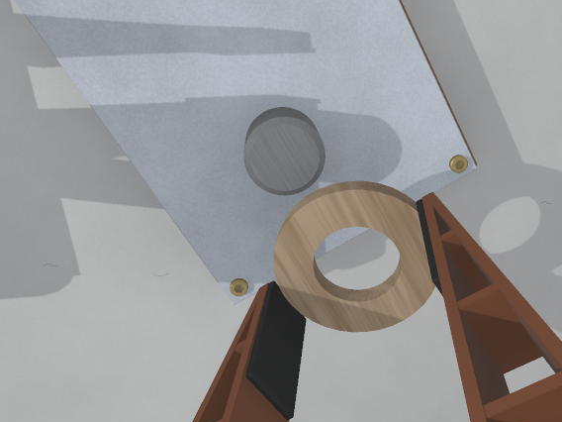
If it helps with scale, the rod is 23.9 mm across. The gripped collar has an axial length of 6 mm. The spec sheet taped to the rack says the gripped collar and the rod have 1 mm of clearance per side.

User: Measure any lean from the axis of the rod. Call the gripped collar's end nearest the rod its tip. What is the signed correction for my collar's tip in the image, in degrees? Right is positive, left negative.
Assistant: -11°
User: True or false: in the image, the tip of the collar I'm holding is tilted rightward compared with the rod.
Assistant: True
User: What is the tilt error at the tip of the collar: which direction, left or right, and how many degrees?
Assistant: Right, 11°
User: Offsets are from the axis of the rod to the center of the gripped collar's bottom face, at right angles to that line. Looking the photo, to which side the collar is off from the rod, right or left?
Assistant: Right
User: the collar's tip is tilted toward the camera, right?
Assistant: yes
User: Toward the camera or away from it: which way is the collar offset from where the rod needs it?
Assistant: Away
